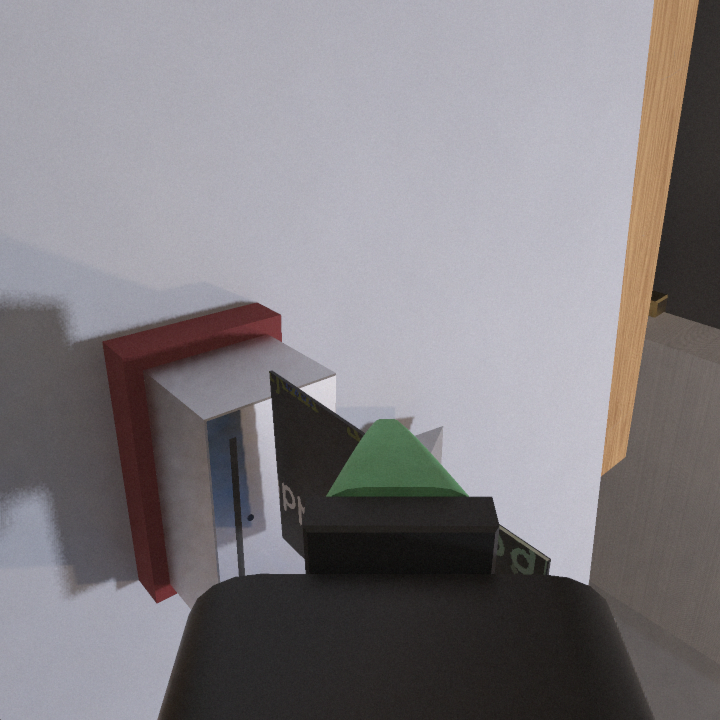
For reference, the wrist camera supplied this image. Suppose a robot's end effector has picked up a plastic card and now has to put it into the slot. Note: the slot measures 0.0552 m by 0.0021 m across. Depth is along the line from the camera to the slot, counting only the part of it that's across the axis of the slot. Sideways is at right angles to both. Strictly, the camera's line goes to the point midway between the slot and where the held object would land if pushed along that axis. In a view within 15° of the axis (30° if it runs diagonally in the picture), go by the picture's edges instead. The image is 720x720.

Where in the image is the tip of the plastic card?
[277, 459]

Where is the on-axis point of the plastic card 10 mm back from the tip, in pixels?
[298, 476]

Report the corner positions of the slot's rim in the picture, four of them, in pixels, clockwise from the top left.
[229, 440], [236, 437], [246, 595], [240, 598]

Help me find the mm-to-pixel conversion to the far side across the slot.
2.5

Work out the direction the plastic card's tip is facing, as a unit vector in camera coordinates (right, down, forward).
[-0.62, -0.35, 0.70]

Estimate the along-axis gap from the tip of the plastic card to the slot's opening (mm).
5.0

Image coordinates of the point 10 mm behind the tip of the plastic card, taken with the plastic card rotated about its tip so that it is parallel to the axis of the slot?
[299, 476]

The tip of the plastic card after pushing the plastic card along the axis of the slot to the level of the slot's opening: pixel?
[266, 451]

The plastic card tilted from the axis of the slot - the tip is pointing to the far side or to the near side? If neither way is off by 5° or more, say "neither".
neither

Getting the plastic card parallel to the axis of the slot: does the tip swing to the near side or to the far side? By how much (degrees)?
1.0° to the near side

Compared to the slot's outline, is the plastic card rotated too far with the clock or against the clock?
against
